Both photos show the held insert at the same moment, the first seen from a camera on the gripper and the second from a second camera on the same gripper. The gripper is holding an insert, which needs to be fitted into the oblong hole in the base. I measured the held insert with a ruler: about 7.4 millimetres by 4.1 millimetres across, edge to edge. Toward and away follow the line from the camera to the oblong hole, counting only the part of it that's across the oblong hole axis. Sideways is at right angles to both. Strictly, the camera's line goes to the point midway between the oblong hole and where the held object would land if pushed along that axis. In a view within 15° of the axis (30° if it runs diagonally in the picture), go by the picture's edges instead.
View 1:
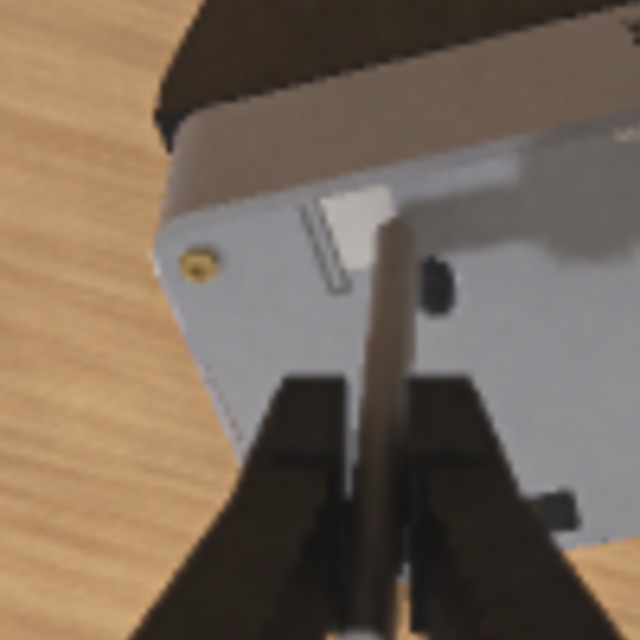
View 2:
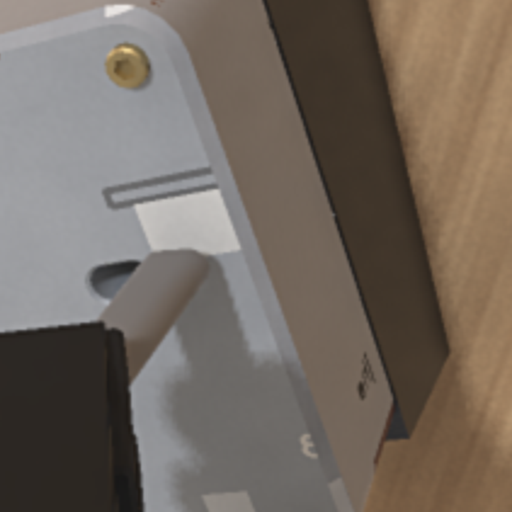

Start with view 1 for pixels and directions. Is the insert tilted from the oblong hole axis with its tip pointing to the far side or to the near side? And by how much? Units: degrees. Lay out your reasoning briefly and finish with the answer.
Tip at (398, 245)
50 mm back along its center line: (368, 632)
If it were straight, that would be at (405, 601)
The difference has a component of 32.5 px to the far side
At about 8.61 px/mm, that's 32.5 / 8.61 = 3.8 mm
Its rear end leans asin(3.8 / 50) = 4° that way, so its tip points to the near side
So: 4 degrees to the near side
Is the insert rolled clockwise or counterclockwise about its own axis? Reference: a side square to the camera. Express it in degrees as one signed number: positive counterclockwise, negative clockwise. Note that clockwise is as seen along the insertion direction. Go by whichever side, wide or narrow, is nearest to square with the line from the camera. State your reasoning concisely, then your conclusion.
Across its tip, its midline runs from (379, 247) to (417, 243)
Square to the camera, that would run from (379, 243) to (417, 246)
So it's rolled about 15° counterclockwise
So: 15
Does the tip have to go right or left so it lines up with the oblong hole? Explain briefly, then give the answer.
Tip at (398, 245), oblong hole at (435, 288)
Gap along the axis ≈ 2.0 mm
Pushed straight in, it lands at (398, 234)
Its miss has a component of 34.8 px left
Scale that way ≈ 9.38 px/mm
Offset = 34.8 / 9.38 = 3.7 mm
So: right
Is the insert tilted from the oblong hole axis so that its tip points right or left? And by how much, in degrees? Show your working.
Tip at (398, 245)
50 mm back along its center line: (368, 632)
If it were straight, that would be at (405, 601)
The difference has a component of 38.8 px left
At about 12.45 px/mm, that's 38.8 / 12.45 = 3.1 mm
Its rear end leans asin(3.1 / 50) = 4° that way, so its tip points right
So: 4 degrees right
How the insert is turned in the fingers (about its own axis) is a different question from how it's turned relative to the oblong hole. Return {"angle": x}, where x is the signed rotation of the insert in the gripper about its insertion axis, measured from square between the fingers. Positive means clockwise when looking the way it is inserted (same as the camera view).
{"angle": -12}
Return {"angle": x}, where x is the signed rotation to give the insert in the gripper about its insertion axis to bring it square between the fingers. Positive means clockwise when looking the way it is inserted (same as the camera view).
{"angle": 12}
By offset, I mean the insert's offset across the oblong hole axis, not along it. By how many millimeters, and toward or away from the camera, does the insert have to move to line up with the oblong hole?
7.2 mm away from the camera.
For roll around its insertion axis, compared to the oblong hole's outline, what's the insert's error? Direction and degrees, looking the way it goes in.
Clockwise 4°
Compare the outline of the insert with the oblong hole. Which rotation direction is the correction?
Counterclockwise
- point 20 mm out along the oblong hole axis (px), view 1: (440, 408)
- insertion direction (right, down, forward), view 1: [0.00, -0.59, 0.81]
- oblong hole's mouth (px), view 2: (122, 283)
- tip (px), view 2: (177, 266)
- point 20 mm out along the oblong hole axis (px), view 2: (58, 396)
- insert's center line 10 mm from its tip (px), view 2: (140, 316)
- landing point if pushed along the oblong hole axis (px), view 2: (182, 255)
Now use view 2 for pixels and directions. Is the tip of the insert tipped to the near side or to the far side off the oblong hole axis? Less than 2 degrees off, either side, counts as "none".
none
